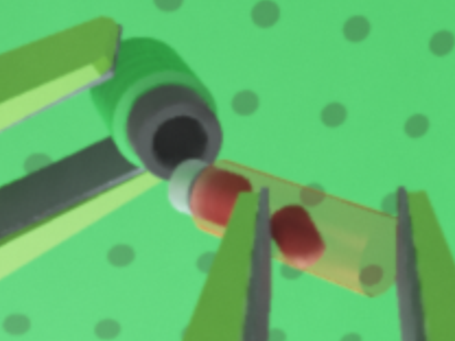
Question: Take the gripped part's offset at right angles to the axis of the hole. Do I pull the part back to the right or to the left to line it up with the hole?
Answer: right
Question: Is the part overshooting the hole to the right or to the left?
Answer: left
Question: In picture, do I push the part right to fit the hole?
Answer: Yes
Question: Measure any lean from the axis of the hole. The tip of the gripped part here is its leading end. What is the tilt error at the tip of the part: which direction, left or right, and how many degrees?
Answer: Left, 29°
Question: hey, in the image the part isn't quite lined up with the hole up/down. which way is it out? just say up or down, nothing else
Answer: down
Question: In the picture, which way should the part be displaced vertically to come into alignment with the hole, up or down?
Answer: Up
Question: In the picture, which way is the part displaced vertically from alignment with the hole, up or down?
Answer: Down
